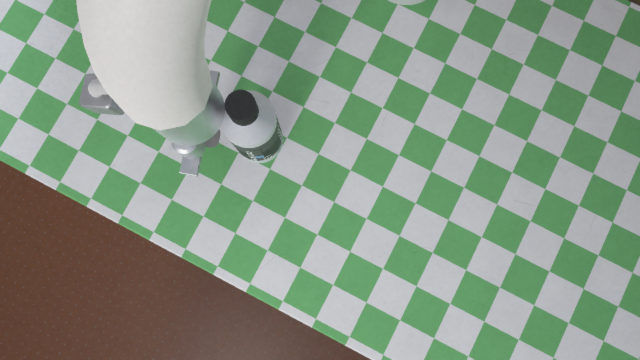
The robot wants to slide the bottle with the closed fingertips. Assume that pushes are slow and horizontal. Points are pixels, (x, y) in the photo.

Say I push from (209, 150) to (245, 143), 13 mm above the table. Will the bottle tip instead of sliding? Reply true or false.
false
